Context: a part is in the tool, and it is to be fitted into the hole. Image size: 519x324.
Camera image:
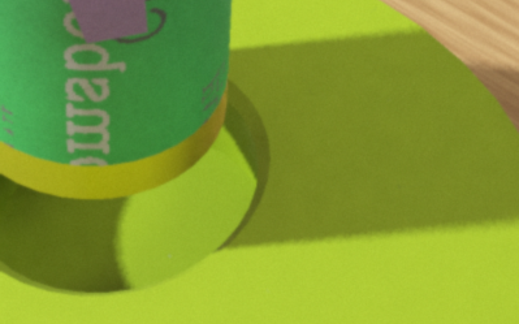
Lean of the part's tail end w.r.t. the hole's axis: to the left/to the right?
right

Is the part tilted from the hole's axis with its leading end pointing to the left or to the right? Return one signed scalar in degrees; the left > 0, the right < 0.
9

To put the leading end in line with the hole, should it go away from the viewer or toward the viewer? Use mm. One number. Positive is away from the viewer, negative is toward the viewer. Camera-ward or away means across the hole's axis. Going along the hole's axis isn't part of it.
-2

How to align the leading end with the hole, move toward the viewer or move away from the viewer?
toward
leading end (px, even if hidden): (93, 106)
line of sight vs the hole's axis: 40°
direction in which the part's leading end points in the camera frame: [-0.16, 0.62, 0.77]
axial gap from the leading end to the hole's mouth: 11 mm
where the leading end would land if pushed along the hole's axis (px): (105, 156)
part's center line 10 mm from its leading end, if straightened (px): (81, 60)
